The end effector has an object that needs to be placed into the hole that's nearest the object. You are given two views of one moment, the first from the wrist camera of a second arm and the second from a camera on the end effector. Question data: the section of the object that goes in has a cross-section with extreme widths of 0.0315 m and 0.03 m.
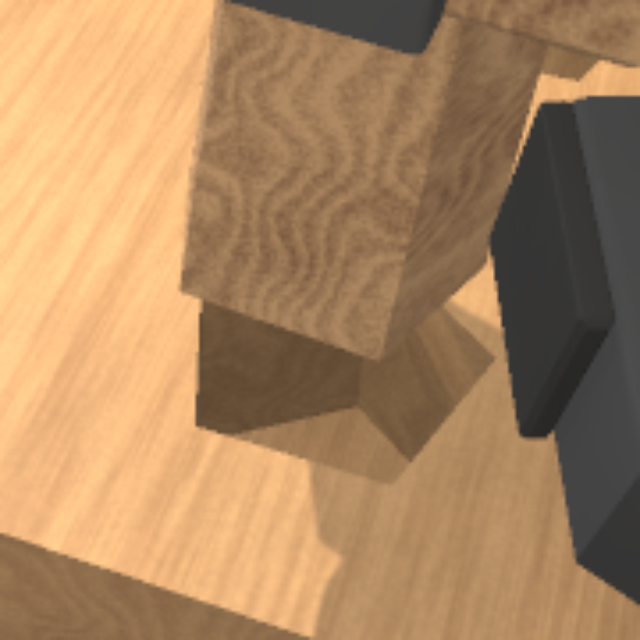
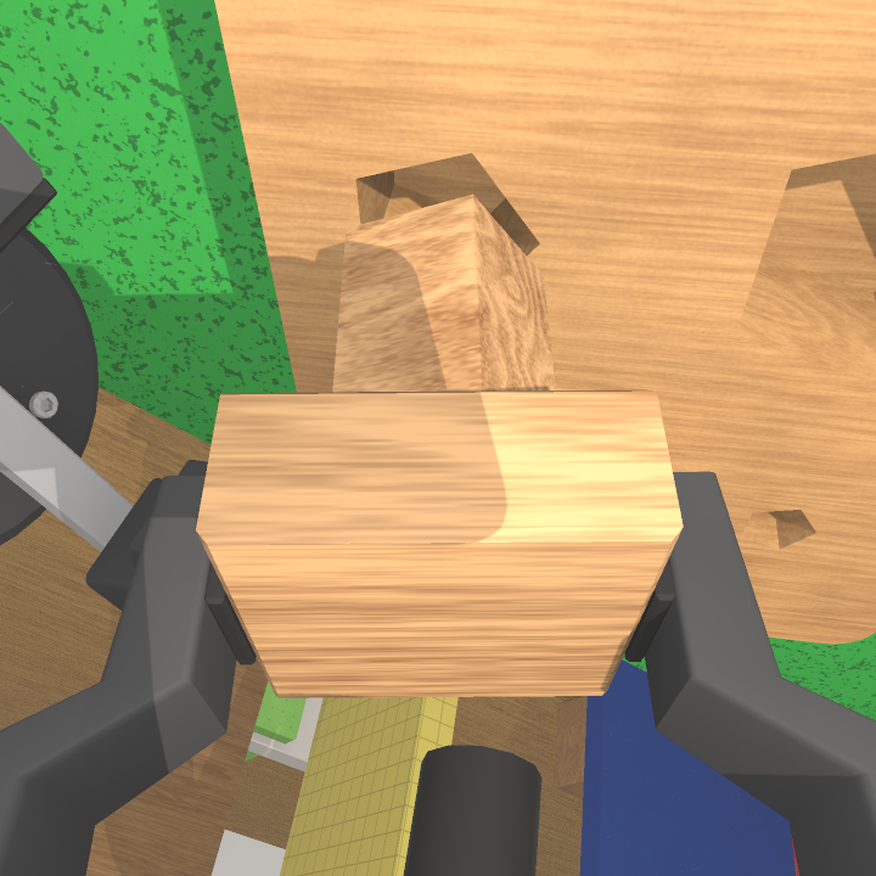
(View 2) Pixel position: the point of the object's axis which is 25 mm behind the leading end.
(438,402)
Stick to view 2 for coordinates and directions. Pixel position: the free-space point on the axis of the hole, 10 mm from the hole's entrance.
(431,273)
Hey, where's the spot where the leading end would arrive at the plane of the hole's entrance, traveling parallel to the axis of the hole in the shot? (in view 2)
(449,224)
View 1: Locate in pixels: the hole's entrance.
(330,352)
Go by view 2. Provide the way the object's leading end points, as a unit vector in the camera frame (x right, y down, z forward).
[-0.01, -0.82, 0.58]
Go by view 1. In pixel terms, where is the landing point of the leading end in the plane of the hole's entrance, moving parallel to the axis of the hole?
(312,335)
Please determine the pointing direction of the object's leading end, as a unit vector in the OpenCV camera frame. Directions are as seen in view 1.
[-0.10, 0.85, 0.52]
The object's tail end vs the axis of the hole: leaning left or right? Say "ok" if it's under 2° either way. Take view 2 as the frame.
Right
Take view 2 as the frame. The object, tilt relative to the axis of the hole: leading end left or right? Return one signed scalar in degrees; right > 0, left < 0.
-9.5
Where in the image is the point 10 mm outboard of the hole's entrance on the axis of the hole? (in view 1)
(336,285)
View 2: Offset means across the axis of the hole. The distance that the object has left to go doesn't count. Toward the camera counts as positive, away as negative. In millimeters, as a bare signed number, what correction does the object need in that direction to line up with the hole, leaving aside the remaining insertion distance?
-2.7
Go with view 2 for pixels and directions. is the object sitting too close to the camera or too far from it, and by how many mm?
too close to the camera, 2.7 mm
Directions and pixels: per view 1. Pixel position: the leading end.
(318,244)
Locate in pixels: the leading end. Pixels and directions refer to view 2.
(437,276)
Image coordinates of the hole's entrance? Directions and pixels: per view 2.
(440,235)
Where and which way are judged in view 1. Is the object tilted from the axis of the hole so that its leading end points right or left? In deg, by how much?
6.3° left
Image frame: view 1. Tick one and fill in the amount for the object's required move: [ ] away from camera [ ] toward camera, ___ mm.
Toward camera, 2.1 mm
